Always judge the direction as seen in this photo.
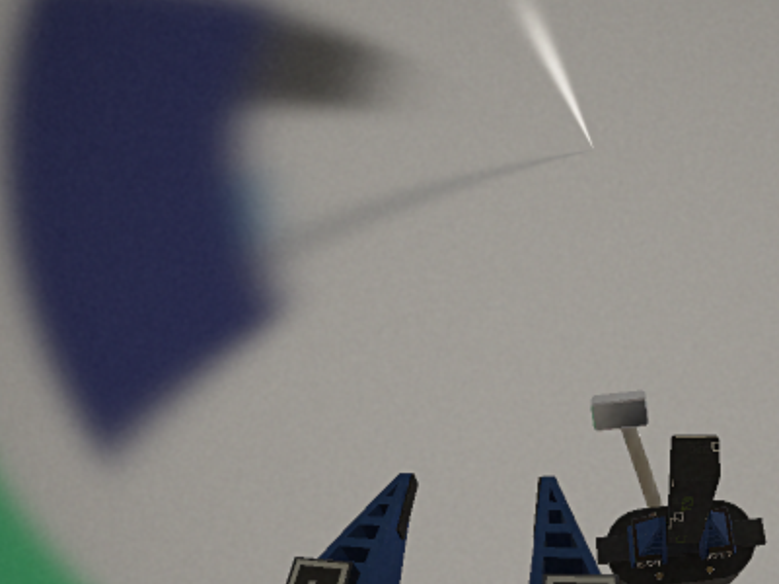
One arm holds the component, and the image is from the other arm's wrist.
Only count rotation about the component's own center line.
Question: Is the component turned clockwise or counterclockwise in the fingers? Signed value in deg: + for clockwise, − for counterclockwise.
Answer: 7.8
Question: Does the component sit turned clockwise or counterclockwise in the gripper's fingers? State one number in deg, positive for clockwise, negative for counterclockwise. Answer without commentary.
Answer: 7.8
